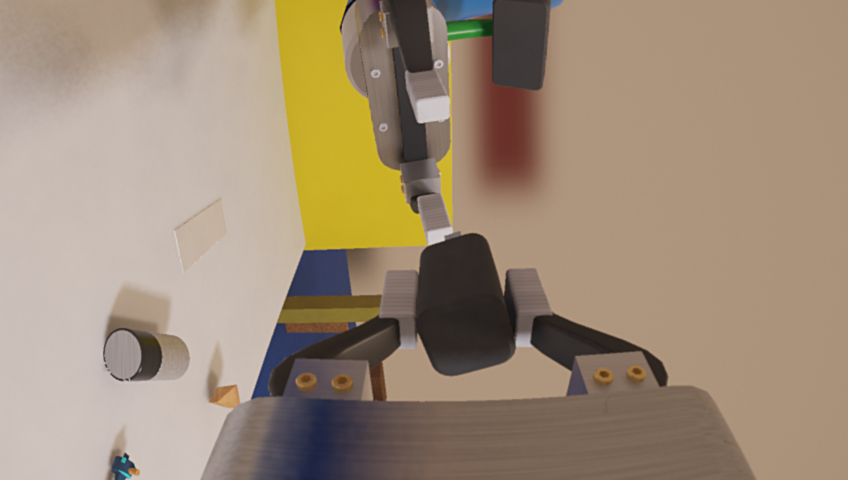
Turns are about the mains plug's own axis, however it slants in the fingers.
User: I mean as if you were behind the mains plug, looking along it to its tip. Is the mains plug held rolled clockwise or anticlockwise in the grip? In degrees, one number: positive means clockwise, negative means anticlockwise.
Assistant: -18

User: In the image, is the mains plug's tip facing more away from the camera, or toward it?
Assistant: Away

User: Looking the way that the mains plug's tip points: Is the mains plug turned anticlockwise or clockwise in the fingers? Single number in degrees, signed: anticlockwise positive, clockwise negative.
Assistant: 18

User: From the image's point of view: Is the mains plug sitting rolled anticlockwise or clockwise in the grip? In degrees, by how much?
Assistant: 18° anticlockwise
